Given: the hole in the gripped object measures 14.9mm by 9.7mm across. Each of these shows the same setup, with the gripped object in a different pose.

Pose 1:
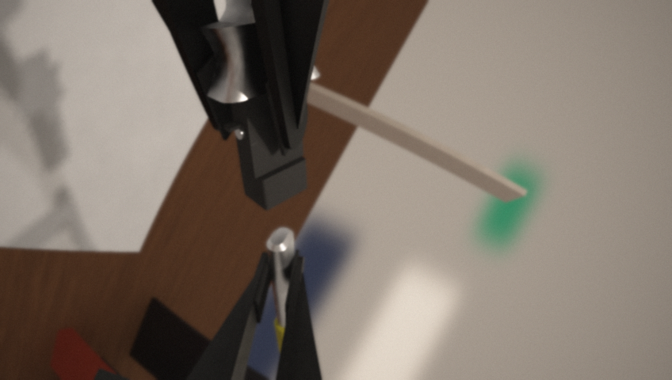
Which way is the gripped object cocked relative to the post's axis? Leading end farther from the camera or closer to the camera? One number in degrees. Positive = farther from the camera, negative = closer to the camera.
-3

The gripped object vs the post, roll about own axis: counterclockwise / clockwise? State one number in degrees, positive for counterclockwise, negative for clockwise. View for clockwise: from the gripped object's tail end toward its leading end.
-26

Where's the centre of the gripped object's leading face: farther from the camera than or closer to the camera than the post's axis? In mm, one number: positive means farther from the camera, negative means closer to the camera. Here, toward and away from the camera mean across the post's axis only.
7.3

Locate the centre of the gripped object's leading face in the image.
(275, 191)

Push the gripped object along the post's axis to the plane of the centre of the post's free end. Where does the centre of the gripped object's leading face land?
(278, 223)

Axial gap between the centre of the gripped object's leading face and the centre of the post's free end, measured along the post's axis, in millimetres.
17.0 mm

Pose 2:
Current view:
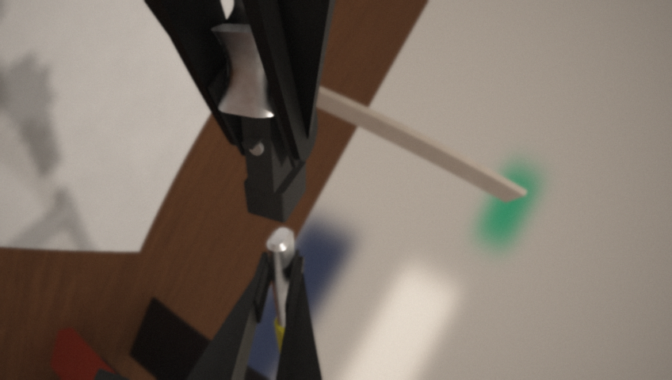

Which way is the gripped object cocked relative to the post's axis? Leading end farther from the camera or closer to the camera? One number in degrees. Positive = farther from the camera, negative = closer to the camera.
0

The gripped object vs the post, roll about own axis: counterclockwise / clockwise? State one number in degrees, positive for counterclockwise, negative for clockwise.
0

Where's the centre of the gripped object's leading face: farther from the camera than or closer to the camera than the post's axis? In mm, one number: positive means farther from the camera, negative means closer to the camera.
0.0

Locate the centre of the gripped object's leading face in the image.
(277, 200)

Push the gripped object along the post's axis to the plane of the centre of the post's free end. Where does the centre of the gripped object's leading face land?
(280, 236)

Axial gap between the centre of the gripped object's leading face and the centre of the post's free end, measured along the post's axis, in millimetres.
18.4 mm

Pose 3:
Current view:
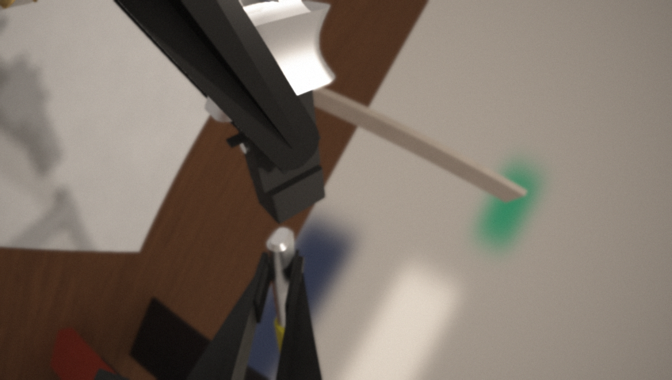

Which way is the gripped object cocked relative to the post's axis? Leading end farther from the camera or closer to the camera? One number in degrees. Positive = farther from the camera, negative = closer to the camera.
3

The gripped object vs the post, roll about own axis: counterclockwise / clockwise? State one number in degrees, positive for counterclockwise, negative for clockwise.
-34

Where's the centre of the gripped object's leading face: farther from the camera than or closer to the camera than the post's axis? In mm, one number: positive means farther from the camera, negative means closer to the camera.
-2.1

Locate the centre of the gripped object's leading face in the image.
(291, 199)

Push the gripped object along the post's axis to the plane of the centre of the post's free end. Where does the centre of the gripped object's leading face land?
(293, 239)

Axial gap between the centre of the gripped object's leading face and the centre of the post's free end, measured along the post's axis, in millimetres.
20.5 mm

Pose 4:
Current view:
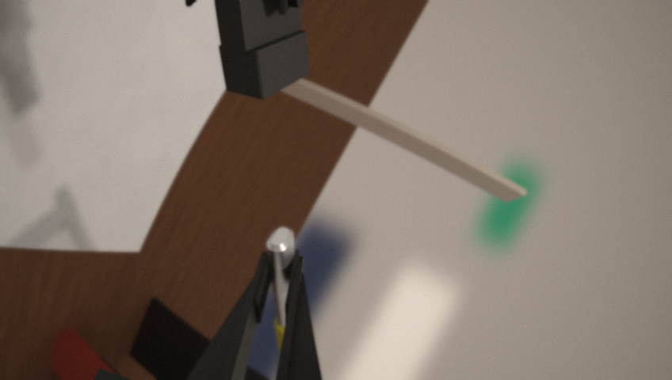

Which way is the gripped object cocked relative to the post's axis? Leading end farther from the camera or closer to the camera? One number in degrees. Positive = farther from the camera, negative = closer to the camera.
2

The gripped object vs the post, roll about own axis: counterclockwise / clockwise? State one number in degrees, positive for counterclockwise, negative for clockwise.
-15

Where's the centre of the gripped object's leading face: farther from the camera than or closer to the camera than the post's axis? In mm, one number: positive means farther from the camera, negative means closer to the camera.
-2.6

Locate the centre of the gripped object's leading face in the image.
(268, 81)

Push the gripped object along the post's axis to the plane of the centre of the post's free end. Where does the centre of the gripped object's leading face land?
(277, 241)

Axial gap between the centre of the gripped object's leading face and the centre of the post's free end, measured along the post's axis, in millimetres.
64.4 mm

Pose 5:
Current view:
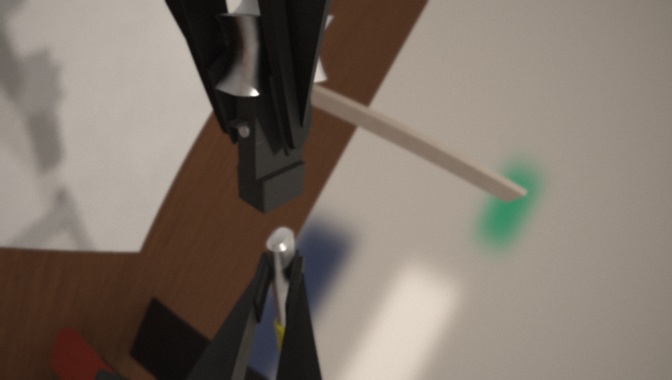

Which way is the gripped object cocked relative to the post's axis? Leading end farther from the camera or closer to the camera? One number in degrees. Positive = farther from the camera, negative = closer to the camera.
-6

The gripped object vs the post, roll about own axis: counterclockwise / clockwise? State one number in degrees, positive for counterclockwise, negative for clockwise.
-21

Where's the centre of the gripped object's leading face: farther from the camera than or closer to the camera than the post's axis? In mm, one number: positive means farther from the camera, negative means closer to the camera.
3.1

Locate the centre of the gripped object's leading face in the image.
(271, 195)

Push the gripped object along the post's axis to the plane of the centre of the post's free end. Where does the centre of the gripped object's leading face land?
(274, 230)

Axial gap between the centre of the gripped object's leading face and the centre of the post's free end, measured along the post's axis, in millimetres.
18.6 mm

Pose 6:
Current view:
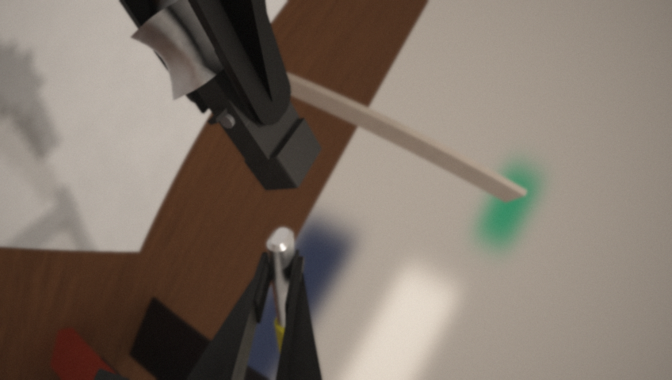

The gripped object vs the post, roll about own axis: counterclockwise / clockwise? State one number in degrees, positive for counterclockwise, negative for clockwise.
-5

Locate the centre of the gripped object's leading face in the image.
(293, 169)

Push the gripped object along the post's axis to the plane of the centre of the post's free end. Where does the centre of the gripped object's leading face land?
(295, 235)

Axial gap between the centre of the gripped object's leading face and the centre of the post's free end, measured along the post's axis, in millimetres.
32.1 mm
